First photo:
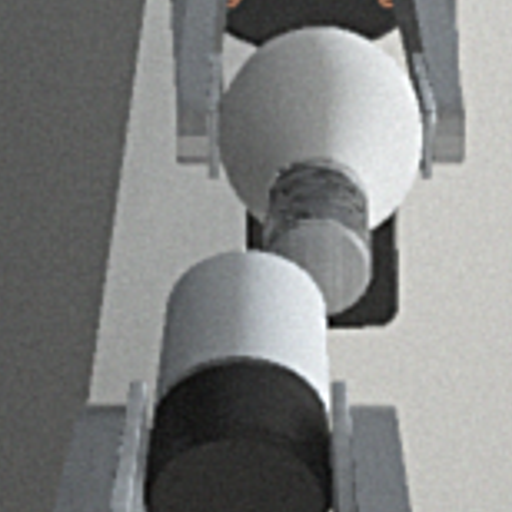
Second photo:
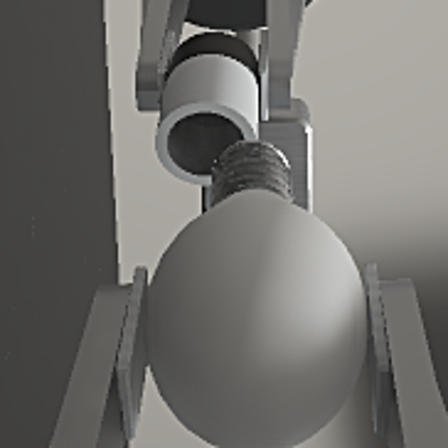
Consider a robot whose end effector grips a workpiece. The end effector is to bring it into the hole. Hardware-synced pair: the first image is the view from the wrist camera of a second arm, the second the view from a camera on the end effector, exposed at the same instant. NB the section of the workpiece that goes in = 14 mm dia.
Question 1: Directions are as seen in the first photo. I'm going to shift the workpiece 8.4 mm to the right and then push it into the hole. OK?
No. That move goes the wrong way. Tilt the workpiece's tail end 3° to the left and 5° nearer to the camera, pivoting on its leading end. Move the workpiece 8.4 mm to the left. Then guide it straight in.
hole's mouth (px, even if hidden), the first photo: [245, 315]
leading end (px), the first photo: [315, 270]
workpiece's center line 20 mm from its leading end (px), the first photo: [318, 177]
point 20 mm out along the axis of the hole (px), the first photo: [249, 200]
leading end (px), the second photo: [251, 172]
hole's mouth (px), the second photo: [206, 144]
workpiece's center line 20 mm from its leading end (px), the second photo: [254, 254]
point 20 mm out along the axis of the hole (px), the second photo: [196, 229]
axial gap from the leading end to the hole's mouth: 6.9 mm
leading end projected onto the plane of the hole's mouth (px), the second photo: [252, 145]
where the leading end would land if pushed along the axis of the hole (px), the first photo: [316, 313]
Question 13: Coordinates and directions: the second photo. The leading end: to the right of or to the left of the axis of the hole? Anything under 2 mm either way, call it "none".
right
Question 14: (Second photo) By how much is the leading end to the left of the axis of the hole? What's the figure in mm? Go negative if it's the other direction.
-8.4
